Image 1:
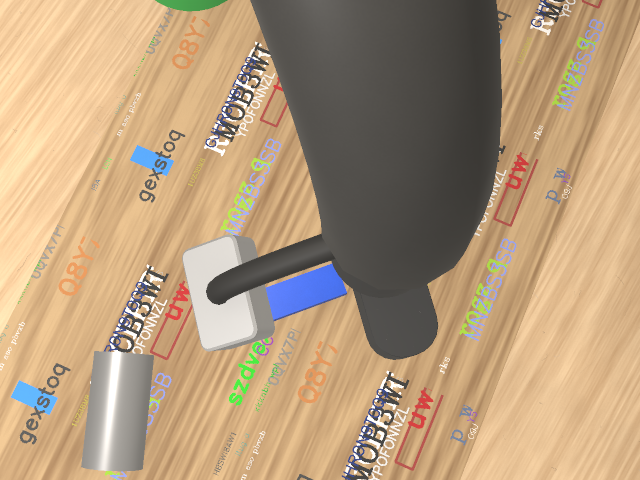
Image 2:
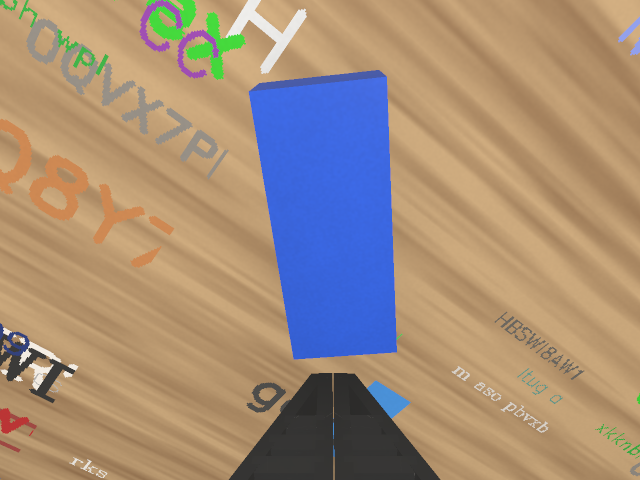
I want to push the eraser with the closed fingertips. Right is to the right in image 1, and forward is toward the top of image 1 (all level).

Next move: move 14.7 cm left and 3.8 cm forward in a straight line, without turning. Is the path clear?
No.
